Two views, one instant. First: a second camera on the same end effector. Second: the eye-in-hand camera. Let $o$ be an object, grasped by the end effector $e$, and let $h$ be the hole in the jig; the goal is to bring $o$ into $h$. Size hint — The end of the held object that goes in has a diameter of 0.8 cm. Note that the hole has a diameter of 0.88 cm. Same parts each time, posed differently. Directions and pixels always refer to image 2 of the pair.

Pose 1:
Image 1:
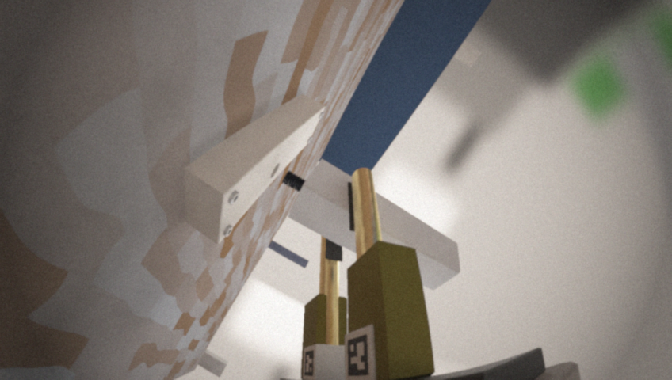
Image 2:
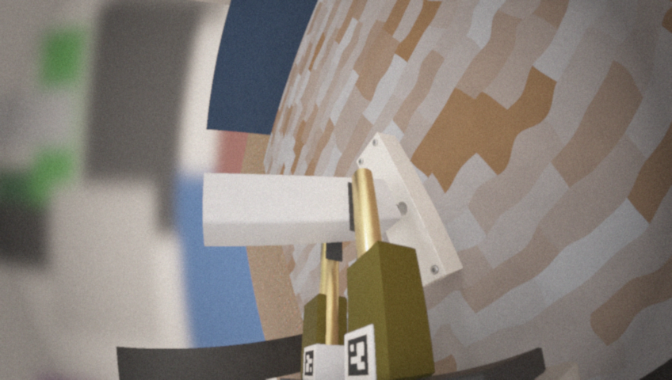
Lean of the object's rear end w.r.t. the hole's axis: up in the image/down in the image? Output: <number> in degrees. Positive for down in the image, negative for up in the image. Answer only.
0.0
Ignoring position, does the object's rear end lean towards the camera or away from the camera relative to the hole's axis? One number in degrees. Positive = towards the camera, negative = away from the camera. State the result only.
0.0
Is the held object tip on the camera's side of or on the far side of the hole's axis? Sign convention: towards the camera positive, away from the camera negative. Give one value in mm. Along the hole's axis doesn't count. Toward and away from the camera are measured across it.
0.0
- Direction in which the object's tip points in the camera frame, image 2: [0.87, 0.03, 0.50]

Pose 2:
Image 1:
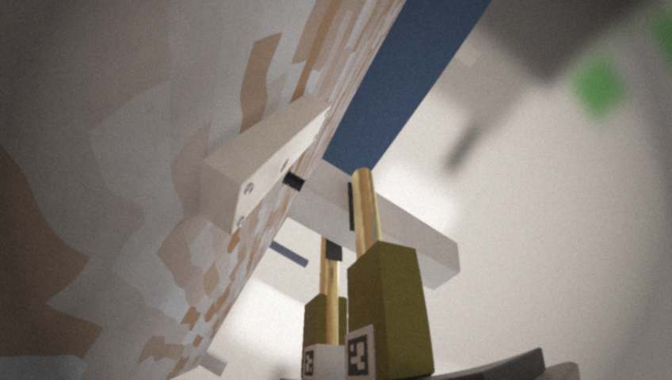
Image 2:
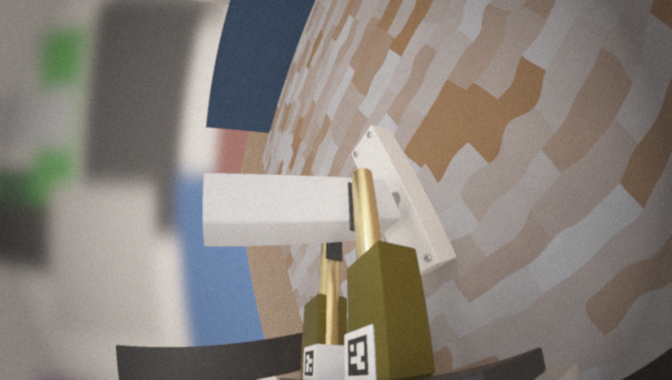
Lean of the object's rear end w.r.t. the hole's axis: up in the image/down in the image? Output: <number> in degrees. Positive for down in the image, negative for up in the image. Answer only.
0.0
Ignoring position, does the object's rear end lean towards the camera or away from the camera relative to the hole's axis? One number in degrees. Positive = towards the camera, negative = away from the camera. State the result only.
0.0
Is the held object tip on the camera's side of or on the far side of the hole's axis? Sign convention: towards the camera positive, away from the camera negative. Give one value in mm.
4.0
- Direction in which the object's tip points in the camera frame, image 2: [0.87, 0.03, 0.50]

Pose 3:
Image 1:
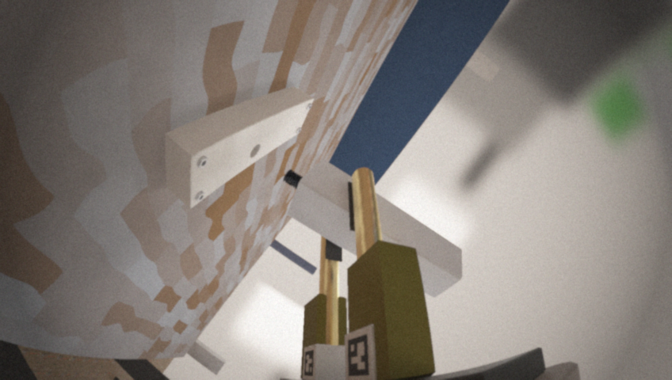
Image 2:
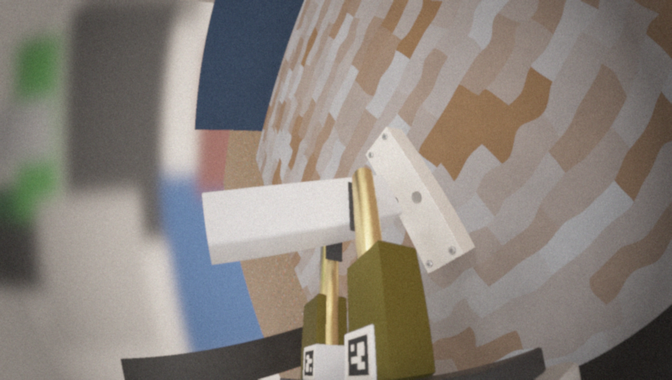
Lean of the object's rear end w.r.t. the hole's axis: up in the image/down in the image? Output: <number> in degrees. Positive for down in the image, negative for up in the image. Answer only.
1.9
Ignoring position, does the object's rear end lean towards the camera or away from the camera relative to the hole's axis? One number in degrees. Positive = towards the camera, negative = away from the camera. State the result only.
-2.6
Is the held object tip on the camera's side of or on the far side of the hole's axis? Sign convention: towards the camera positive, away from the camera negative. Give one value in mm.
0.8
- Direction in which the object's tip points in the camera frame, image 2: [0.85, -0.09, 0.52]
